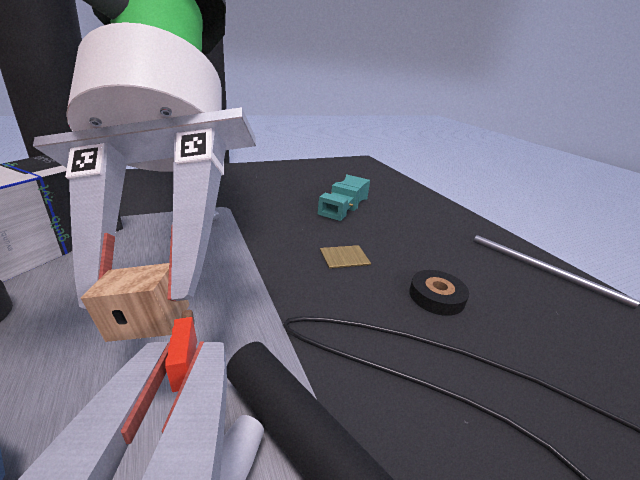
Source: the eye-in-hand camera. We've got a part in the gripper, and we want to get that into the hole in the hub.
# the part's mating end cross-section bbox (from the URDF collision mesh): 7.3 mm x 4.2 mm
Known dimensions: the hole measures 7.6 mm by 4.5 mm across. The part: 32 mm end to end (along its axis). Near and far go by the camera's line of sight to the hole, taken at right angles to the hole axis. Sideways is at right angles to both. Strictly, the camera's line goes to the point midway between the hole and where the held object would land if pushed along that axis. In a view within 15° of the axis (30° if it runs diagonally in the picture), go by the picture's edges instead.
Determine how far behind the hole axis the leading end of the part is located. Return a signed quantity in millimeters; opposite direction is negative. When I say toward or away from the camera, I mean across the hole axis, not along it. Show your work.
Tip at (188, 316), hole at (119, 317)
Gap along the axis ≈ 0.7 mm
Pushed straight in, it lands at (188, 315)
Its miss has a component of 32.5 px toward the viewer
Scale that way ≈ 1.85 px/mm
Offset = 32.5 / 1.85 = 17.6 mm
=> -17.6
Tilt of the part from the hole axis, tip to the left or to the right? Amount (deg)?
Left, 10°
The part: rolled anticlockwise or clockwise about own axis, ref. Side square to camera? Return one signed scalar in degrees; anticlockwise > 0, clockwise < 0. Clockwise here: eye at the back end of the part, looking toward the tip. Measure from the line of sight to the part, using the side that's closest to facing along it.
16
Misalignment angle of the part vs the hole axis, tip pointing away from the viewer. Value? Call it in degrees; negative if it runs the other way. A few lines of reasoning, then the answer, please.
Tip at (188, 316)
30 mm back along its center line: (179, 372)
If it were straight, that would be at (156, 377)
The difference has a component of 11.6 px toward the viewer
At about 2.18 px/mm, that's 11.6 / 2.18 = 5.3 mm
Its back end leans asin(5.3 / 30) = 10° that way, so its tip points away from the viewer
=> 10
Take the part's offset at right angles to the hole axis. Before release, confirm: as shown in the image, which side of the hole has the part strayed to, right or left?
Right
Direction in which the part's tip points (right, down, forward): [-0.24, -0.41, 0.88]
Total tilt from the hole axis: 14°
